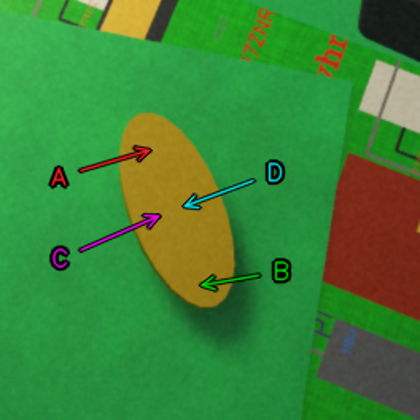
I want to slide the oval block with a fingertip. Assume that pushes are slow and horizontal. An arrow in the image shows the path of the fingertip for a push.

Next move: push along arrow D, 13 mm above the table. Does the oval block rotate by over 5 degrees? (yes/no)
no
